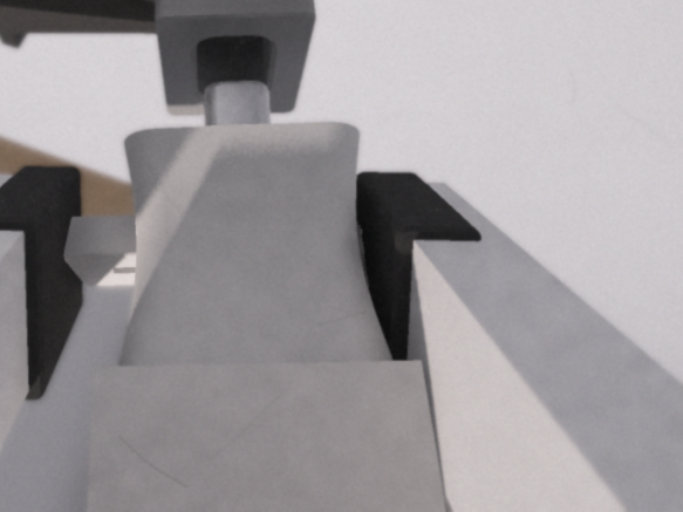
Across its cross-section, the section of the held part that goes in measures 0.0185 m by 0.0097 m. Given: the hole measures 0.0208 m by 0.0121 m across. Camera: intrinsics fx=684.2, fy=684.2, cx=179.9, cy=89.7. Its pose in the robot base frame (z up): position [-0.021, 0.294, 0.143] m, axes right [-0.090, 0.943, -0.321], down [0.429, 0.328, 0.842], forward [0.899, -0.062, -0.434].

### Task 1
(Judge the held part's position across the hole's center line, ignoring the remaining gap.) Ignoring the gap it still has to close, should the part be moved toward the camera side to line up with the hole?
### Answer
No
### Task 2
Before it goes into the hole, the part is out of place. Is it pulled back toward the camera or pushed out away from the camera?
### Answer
Pulled back
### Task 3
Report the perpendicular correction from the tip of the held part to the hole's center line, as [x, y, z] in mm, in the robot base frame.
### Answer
[1.9, 0.2, 0.0]
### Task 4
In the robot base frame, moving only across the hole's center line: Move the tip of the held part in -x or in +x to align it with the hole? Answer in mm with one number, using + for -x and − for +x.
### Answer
-1.9
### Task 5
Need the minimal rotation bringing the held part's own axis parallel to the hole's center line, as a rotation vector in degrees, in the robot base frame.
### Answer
[0, 0, 0]
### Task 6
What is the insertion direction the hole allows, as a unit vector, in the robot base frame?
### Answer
[0.05, -0.33, -0.94]
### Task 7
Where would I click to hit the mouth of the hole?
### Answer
(233, 72)
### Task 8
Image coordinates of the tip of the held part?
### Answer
(235, 108)
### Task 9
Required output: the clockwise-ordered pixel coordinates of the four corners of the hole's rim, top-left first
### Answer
(195, 39), (274, 37), (265, 100), (197, 102)
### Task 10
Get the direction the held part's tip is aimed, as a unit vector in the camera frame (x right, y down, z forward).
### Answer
[-0.01, -0.88, 0.48]
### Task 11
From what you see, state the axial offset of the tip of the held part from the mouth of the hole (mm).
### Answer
7.7
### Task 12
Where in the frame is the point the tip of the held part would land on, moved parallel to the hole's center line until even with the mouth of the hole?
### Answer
(233, 66)
